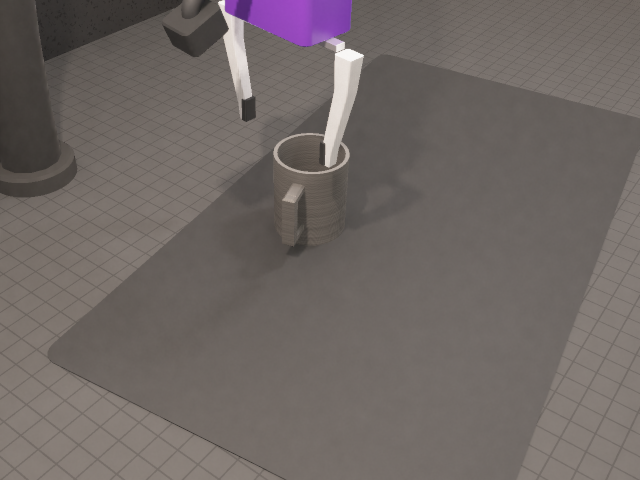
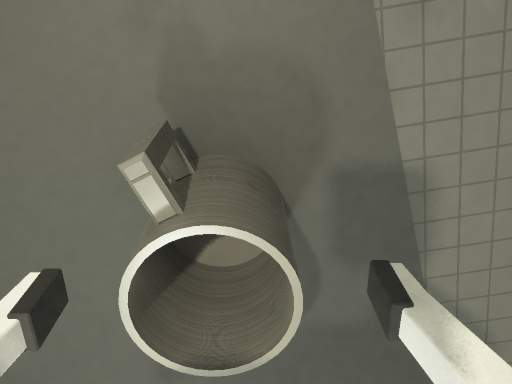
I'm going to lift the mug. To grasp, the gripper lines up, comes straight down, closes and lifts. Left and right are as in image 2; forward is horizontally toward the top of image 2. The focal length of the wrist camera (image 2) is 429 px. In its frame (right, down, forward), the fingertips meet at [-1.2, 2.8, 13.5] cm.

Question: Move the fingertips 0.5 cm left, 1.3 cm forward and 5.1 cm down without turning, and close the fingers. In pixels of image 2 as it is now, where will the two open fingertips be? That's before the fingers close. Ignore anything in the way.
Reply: [94, 186] and [325, 180]

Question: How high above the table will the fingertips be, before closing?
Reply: 5.7 cm

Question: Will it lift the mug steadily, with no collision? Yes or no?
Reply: Yes
